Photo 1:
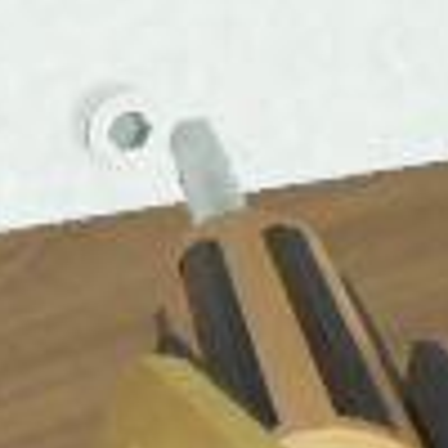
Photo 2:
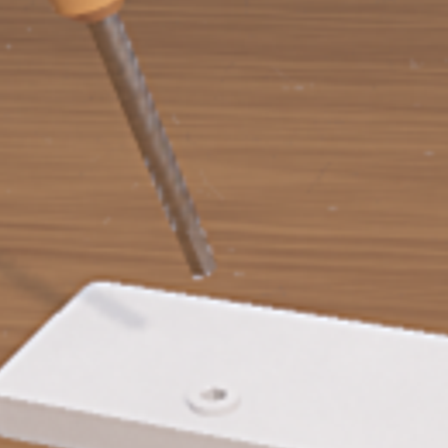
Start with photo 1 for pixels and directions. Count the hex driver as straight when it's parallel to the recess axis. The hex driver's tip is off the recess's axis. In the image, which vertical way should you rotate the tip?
Down
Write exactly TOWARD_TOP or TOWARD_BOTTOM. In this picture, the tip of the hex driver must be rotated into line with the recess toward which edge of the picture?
TOWARD_BOTTOM
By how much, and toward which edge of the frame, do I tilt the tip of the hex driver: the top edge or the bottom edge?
12° toward the bottom edge
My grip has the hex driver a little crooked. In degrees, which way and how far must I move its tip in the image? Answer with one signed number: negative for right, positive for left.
10°
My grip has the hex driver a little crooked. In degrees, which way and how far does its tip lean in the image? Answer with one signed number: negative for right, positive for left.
-10°
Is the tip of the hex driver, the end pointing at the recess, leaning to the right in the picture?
Yes
